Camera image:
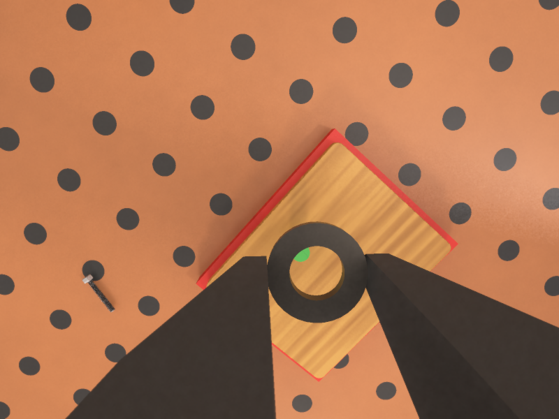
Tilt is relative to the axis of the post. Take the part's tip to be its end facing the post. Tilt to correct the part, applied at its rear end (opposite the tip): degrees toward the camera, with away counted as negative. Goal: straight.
-8.5°
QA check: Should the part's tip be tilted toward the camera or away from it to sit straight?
The tip should be tilted 8.5° toward the camera.
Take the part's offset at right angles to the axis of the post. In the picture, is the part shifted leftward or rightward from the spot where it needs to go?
It's shifted rightward.
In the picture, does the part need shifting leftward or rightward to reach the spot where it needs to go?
It needs shifting leftward.
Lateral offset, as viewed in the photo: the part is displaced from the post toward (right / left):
Right
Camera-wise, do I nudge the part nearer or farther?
farther
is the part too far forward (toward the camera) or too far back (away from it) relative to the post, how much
too far forward, 12.2 mm
